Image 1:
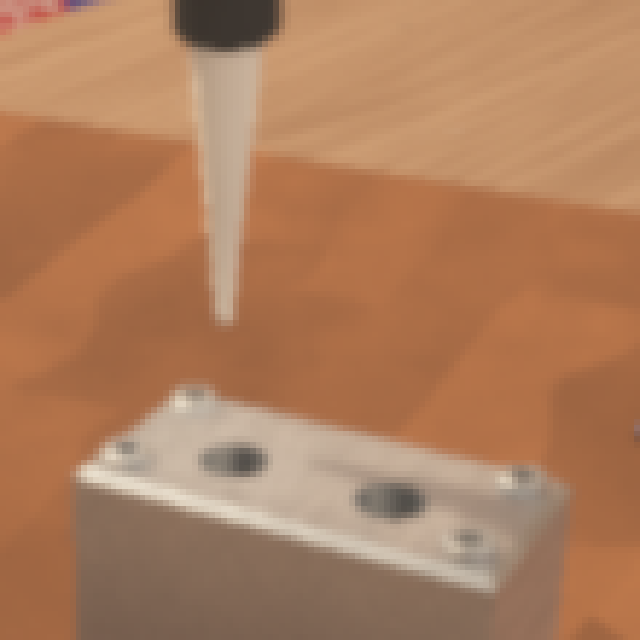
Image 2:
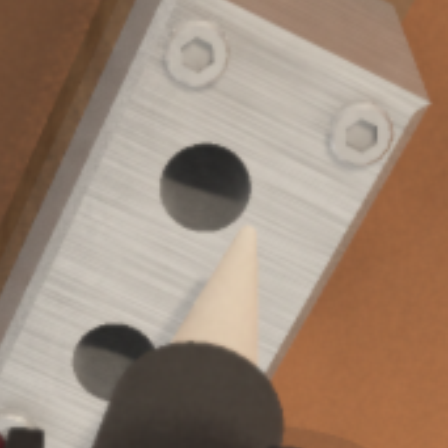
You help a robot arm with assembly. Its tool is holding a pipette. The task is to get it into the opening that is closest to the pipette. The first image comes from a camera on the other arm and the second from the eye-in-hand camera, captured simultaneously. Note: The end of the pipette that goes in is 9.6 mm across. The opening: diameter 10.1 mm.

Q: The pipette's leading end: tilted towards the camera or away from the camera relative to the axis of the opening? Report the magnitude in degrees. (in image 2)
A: 0°
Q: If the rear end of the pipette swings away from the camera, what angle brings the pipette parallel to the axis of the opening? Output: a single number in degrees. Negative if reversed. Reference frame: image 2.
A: 0
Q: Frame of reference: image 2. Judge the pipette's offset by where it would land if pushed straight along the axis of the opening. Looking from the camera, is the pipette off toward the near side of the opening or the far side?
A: Near side
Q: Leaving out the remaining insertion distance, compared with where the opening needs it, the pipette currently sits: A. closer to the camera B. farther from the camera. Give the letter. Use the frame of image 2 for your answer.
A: A
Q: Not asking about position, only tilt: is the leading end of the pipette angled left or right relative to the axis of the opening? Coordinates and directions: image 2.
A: right
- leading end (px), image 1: (224, 319)
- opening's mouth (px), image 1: (234, 460)
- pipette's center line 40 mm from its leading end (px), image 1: (225, 38)
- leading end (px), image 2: (247, 235)
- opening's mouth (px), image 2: (205, 188)
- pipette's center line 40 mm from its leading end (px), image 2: (198, 414)
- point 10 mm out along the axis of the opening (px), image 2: (204, 220)
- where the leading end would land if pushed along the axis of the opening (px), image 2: (245, 171)
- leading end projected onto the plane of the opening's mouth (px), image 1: (222, 445)
